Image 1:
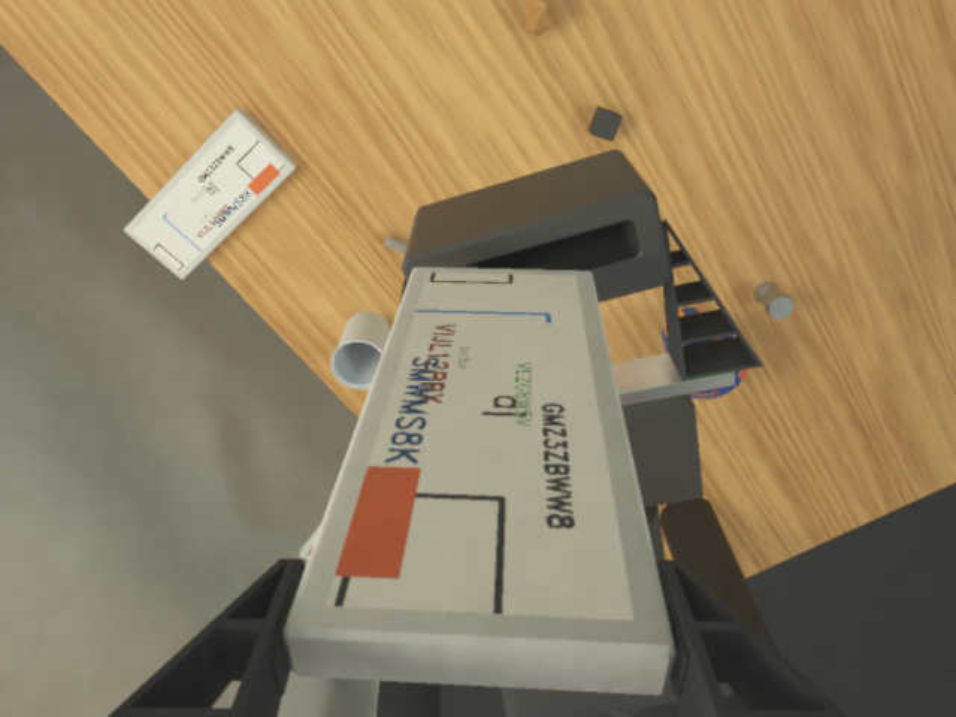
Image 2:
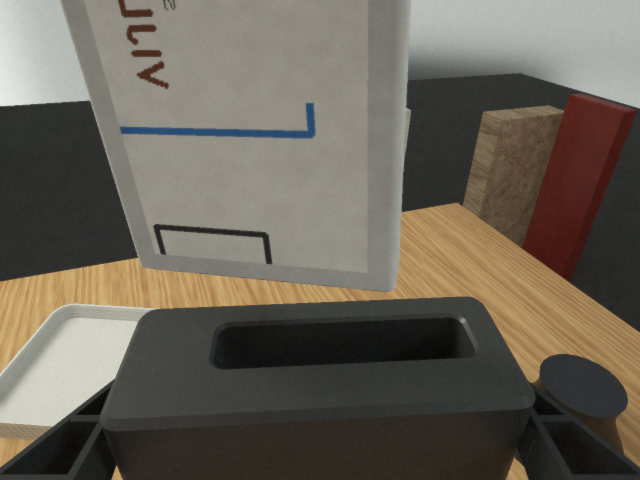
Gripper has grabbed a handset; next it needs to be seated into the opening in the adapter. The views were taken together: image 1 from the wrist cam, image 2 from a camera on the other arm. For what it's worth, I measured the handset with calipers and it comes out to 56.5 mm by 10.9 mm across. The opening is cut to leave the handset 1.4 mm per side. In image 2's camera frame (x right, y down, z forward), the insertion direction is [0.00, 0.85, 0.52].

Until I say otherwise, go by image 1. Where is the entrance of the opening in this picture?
(552, 262)
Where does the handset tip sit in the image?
(501, 283)
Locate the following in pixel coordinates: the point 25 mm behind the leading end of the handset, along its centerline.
(499, 319)
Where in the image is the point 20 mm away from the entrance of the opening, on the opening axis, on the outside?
(557, 285)
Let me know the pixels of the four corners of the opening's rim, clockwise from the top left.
(462, 267), (634, 219), (641, 256), (474, 302)
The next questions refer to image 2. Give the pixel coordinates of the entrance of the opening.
(344, 339)
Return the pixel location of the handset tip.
(266, 268)
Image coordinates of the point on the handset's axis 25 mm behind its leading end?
(252, 160)
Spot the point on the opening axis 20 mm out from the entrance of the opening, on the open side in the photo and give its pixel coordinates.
(346, 268)
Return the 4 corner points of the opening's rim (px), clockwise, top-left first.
(218, 324), (459, 314), (479, 354), (211, 367)
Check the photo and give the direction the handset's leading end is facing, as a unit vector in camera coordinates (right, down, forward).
[0.05, 0.86, 0.52]
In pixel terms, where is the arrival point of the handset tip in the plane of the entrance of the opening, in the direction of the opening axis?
(271, 328)
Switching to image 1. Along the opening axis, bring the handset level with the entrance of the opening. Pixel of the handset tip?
(500, 262)
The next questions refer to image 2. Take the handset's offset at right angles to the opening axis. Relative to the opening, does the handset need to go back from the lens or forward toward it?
Forward toward the lens, 4.3 mm.
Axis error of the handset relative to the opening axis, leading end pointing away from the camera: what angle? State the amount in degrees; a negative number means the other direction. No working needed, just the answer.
0
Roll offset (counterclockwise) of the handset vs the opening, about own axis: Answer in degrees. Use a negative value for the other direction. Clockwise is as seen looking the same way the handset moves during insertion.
-17
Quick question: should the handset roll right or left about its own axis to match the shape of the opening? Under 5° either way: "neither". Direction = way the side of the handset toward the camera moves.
Right
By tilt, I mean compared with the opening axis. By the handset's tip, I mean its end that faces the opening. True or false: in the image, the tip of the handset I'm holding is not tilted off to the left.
True
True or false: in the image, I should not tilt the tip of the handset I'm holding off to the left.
False
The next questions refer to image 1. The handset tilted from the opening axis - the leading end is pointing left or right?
Right
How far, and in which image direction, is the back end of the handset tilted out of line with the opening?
3° to the left
